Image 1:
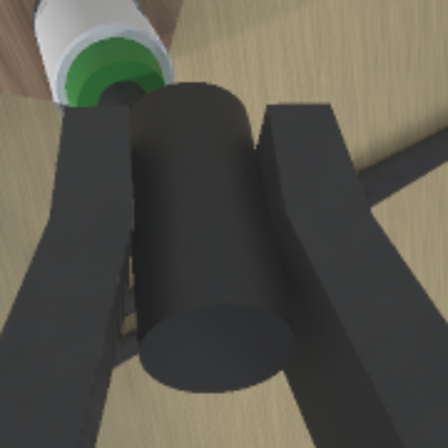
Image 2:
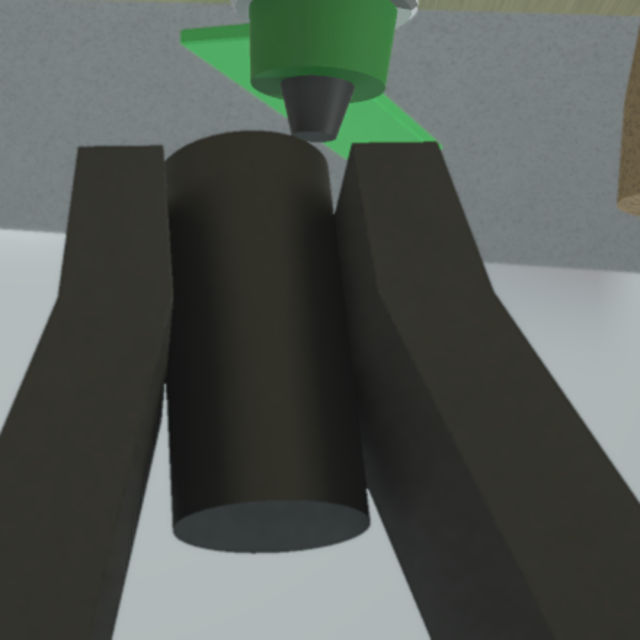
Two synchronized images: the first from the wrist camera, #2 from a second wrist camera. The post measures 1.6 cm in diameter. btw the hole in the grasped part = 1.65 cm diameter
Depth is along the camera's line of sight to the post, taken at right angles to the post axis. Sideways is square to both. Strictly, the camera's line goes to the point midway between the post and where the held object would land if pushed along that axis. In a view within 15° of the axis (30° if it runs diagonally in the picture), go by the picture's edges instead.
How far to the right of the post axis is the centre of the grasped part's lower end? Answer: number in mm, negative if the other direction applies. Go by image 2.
-7.3

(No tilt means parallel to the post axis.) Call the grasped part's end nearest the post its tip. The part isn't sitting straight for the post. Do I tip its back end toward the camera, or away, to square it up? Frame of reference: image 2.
Away

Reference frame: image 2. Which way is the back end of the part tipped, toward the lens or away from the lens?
Toward the lens

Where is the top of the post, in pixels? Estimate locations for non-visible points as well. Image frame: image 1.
(129, 119)

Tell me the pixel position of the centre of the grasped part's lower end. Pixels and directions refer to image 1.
(185, 128)

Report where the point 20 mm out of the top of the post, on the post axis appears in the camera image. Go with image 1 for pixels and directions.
(156, 181)

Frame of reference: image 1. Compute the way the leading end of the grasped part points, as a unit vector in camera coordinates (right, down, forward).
[0.00, -0.70, 0.72]

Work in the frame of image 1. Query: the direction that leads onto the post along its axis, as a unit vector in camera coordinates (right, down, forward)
[-0.10, -0.43, 0.90]

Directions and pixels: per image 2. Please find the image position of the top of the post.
(313, 137)

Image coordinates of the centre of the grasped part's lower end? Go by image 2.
(241, 174)

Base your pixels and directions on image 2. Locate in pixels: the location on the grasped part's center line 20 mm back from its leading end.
(255, 347)

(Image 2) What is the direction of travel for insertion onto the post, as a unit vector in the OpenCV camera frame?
[0.10, -0.98, 0.18]

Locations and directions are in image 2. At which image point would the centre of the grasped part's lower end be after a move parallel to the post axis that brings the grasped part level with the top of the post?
(245, 131)

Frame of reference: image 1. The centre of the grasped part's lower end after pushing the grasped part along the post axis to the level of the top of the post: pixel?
(178, 115)
